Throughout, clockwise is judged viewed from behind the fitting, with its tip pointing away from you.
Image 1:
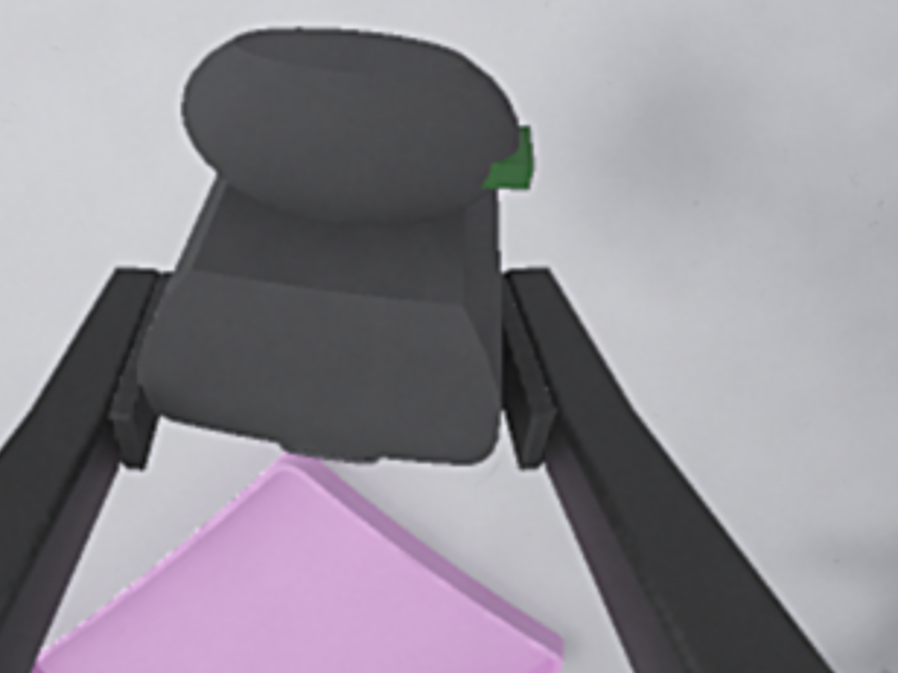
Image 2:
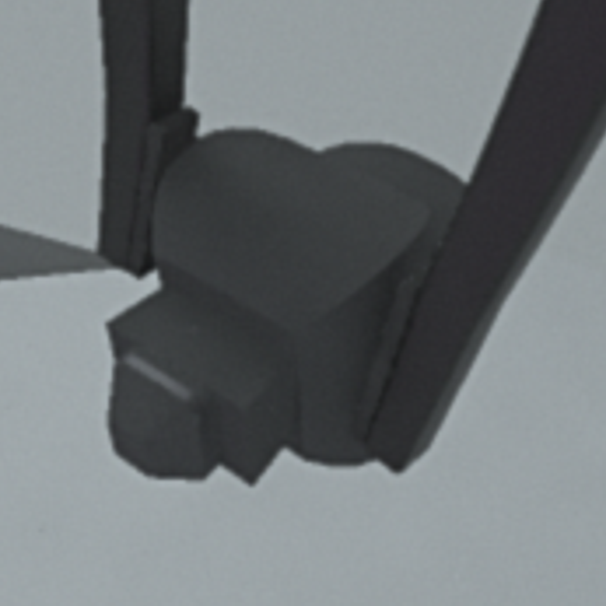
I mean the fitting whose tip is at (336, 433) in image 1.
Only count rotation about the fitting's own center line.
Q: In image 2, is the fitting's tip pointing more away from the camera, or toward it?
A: toward

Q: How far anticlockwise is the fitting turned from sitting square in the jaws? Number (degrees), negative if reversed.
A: -9
